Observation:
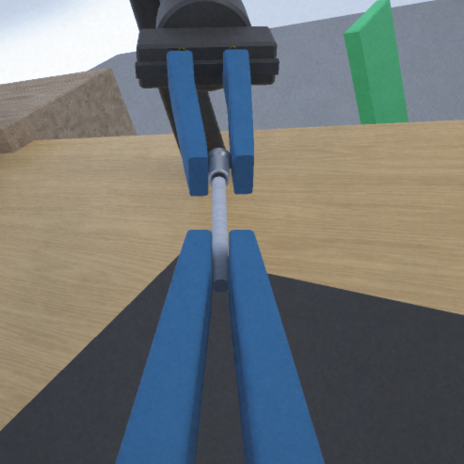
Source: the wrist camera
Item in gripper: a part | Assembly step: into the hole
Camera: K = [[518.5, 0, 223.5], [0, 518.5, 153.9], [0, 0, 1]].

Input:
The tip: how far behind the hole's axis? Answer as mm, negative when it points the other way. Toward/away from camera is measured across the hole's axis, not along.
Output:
-3.0
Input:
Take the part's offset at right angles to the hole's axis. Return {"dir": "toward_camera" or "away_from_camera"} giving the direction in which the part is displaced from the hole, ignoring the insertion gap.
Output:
{"dir": "toward_camera"}
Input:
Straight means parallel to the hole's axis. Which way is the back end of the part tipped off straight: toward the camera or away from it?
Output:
The back end is tipped away from the camera.
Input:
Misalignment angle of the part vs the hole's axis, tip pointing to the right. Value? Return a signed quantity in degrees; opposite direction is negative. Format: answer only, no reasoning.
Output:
-1
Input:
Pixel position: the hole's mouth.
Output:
(219, 179)
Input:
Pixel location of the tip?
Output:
(218, 182)
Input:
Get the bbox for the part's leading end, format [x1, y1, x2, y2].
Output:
[212, 176, 225, 187]
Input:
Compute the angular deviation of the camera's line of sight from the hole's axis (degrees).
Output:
26°
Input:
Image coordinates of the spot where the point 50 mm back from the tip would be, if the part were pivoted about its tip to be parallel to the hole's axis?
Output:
(218, 245)
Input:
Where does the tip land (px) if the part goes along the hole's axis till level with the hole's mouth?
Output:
(218, 173)
